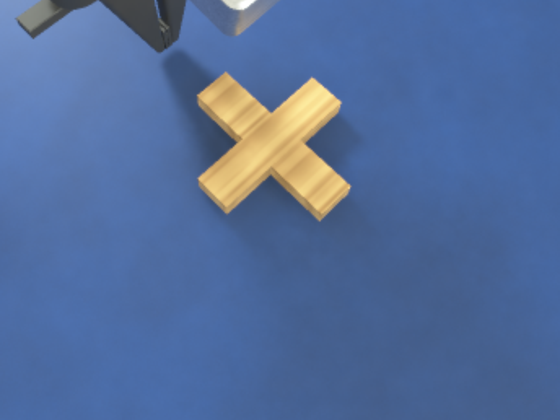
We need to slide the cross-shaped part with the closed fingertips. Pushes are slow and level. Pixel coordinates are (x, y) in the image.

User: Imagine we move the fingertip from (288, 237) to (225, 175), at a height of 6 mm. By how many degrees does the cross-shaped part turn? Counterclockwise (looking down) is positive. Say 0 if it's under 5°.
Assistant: -21
